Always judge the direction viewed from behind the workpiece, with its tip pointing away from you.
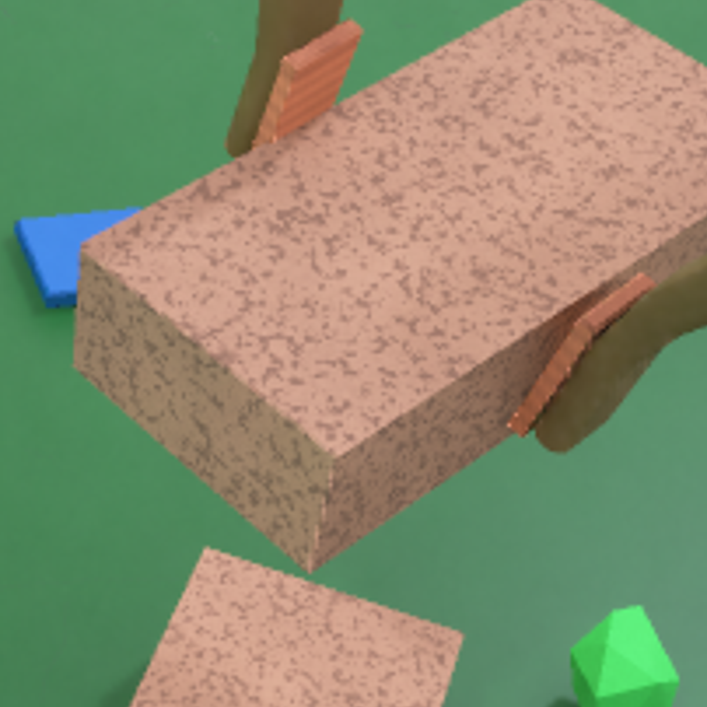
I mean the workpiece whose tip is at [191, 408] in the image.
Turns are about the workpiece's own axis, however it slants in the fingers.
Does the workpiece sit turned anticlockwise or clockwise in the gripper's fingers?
clockwise
